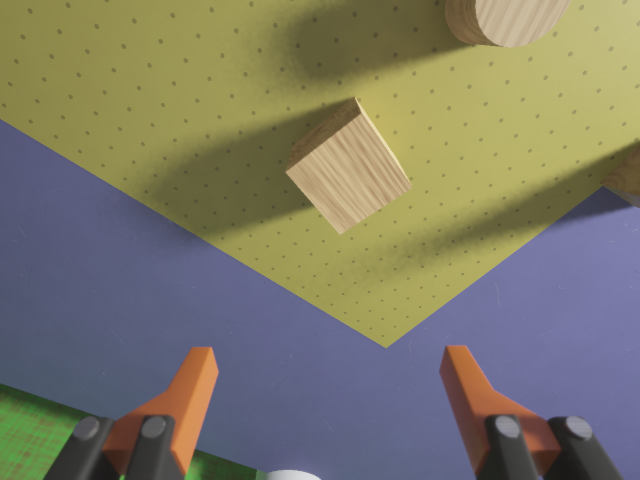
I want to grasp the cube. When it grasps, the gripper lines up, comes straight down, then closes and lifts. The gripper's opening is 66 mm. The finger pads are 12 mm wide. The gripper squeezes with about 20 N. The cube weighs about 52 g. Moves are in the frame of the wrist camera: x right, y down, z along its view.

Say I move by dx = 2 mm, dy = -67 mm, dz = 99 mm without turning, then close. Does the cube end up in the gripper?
No.
